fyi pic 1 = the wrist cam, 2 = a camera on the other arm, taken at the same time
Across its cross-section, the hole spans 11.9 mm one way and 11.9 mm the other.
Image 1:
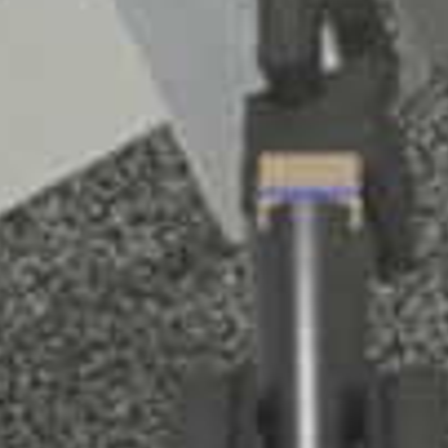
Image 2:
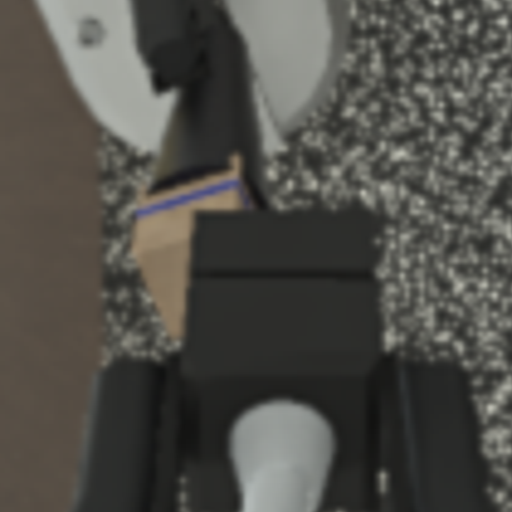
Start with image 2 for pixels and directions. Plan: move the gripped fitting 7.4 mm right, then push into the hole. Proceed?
No. Turn the gripped fitting 20° counterclockwise, as seen from its tail end. Then make that move, and guide it straight in.

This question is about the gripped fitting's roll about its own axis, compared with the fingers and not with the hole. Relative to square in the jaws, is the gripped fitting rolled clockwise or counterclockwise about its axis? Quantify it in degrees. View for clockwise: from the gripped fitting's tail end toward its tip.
0°
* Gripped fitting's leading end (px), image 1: (309, 191)
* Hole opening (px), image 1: (330, 240)
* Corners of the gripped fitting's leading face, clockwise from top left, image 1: (263, 155), (354, 155), (353, 226), (265, 227)
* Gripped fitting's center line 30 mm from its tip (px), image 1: (310, 383)
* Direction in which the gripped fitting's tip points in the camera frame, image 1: [-0.01, -0.49, 0.87]
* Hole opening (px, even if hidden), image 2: (281, 282)
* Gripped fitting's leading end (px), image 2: (203, 282)
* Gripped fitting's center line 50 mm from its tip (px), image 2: (220, 52)
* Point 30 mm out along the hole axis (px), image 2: (281, 131)
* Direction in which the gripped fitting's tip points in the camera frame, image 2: [-0.02, 0.37, -0.93]
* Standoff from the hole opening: 0.1 mm
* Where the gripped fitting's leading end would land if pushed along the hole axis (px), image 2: (203, 283)
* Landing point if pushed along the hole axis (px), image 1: (309, 191)
